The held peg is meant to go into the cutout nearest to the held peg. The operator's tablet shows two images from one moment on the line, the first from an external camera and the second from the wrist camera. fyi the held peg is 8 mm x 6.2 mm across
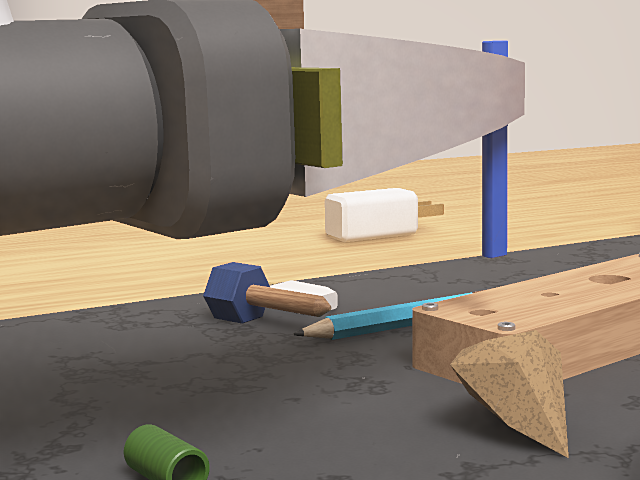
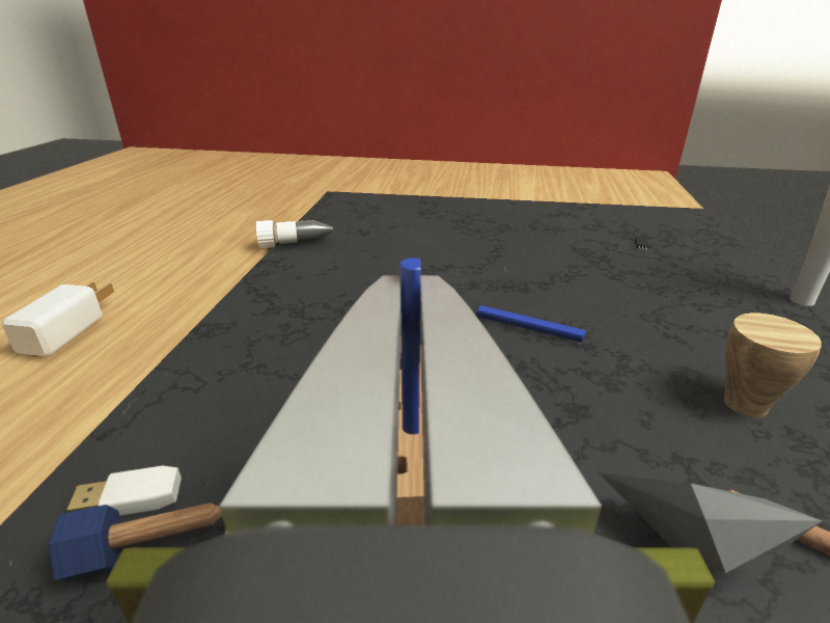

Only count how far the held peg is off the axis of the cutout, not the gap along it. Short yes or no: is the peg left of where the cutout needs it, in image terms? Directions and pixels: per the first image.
No
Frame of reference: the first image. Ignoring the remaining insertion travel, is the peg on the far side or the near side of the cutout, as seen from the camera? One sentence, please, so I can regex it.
It is on the near side.
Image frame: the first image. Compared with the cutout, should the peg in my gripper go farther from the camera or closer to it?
It should go farther from the camera.
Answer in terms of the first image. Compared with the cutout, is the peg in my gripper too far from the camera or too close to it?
It's too close to the camera.
